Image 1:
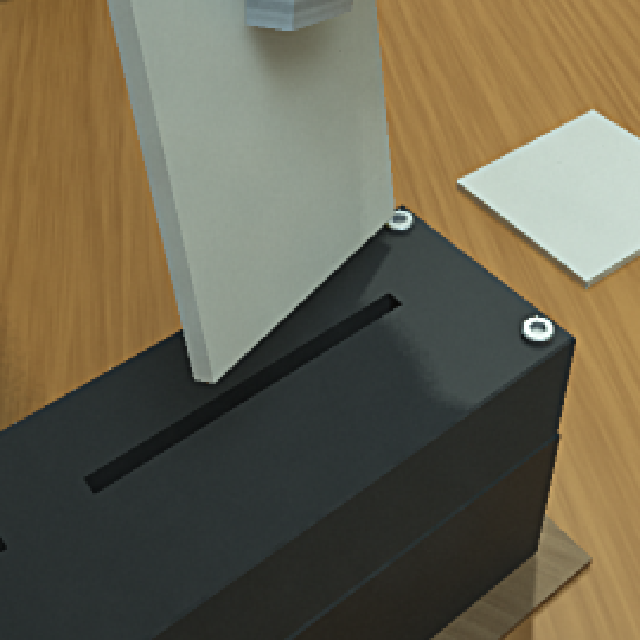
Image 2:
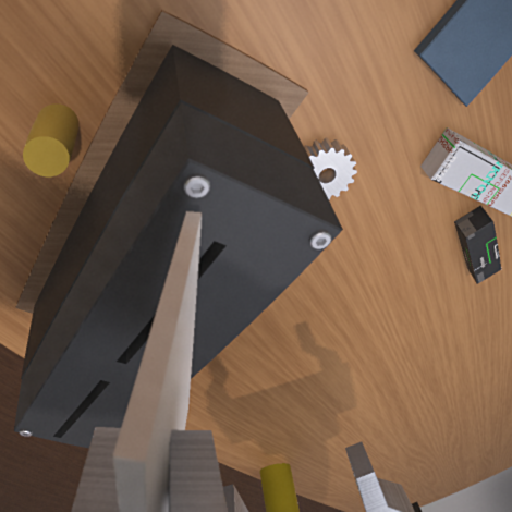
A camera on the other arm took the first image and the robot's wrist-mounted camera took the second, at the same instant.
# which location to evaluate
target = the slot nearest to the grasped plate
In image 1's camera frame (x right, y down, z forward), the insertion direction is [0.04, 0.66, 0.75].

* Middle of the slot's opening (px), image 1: (254, 384)
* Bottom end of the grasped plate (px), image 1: (310, 285)
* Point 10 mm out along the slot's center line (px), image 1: (247, 351)
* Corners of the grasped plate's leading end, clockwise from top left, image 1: (194, 380), (379, 213), (395, 214), (214, 384)
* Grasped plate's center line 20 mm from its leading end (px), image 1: (295, 183)
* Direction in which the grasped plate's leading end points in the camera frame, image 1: [0.10, 0.87, 0.48]
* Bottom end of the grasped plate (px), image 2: (187, 324)
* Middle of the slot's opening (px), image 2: (163, 312)
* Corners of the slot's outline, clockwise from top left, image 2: (214, 240), (226, 245), (126, 364), (115, 361)
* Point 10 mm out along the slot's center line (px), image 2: (164, 337)
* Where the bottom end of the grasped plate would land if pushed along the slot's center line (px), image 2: (184, 283)
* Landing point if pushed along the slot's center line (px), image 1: (317, 341)
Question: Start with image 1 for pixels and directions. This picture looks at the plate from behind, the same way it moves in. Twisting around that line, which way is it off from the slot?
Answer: Counterclockwise.
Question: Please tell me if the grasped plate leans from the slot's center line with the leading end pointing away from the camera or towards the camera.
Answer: Towards
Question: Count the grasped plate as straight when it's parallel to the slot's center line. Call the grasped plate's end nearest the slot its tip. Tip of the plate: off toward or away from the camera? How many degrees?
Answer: Toward, 20°
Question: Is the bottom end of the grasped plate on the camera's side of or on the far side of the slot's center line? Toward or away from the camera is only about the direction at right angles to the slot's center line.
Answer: Far side
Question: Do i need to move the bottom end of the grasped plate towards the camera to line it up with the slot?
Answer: Yes
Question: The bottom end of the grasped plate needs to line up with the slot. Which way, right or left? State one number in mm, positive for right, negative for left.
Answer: -13.6
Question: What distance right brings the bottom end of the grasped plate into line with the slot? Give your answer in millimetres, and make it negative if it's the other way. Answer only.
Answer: -13.6
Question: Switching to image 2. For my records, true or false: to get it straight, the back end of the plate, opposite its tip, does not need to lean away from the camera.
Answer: False
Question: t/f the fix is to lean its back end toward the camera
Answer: false
